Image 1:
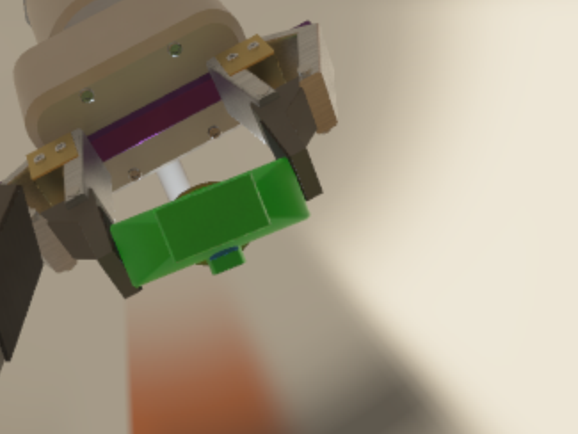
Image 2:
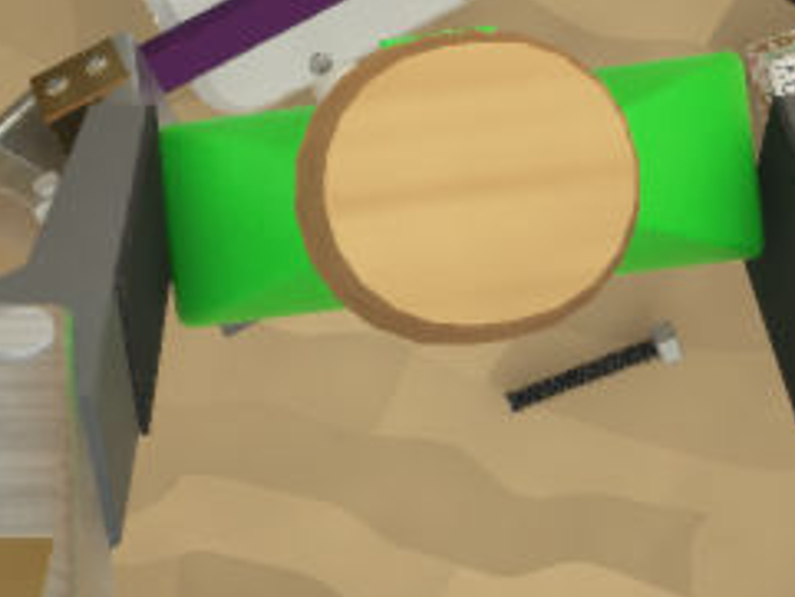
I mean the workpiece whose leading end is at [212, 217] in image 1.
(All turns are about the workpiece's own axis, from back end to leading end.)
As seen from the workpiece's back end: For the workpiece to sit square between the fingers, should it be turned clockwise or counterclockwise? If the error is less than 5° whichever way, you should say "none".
Clockwise
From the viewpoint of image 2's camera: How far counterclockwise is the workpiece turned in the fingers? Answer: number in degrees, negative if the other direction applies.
7
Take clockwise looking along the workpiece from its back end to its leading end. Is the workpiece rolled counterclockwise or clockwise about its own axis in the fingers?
Counterclockwise
